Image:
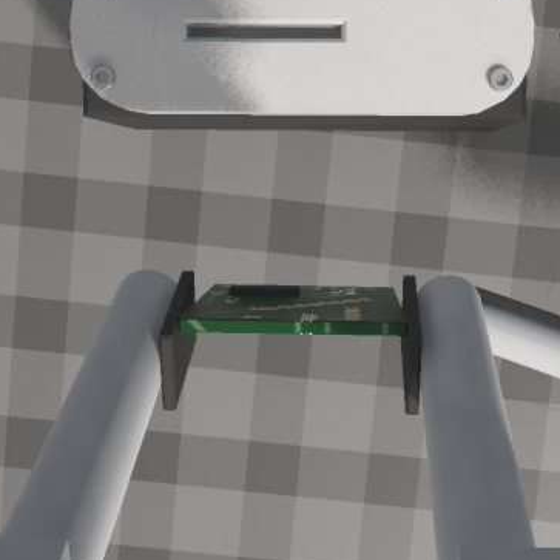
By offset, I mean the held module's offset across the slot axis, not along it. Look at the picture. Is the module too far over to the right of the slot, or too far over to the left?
right
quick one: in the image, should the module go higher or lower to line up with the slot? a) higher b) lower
a
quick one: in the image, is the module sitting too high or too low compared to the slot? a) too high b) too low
b
